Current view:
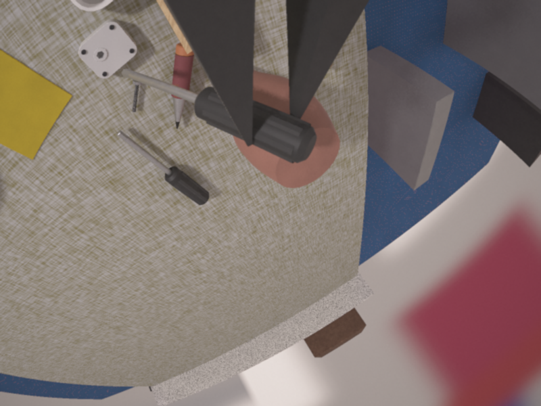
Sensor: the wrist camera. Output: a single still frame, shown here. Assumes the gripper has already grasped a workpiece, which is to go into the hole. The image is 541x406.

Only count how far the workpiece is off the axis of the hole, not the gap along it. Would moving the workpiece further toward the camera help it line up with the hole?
Yes

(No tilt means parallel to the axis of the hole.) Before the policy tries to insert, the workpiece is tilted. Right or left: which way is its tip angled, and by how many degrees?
Left, 31.2 degrees

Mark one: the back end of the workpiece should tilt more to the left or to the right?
left

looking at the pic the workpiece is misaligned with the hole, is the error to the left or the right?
to the right

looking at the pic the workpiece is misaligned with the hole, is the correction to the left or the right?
to the left
